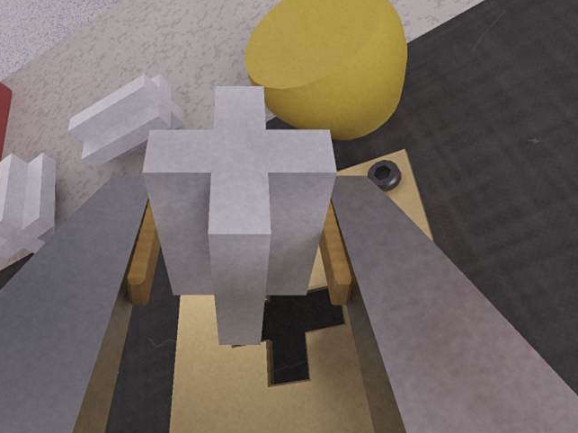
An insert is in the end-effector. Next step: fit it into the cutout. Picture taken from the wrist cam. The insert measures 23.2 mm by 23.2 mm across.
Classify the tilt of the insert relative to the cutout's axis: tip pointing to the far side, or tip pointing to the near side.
Far side
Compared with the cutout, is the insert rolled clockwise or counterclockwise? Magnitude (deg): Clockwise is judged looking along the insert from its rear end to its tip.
0°
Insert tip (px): (239, 276)
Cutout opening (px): (284, 314)
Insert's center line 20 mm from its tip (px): (239, 217)
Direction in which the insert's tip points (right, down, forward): [0.00, 0.68, 0.73]
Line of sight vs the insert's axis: 25°
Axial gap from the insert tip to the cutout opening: 17.8 mm
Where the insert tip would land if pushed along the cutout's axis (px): (286, 308)
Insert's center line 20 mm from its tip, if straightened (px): (170, 229)
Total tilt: 32°
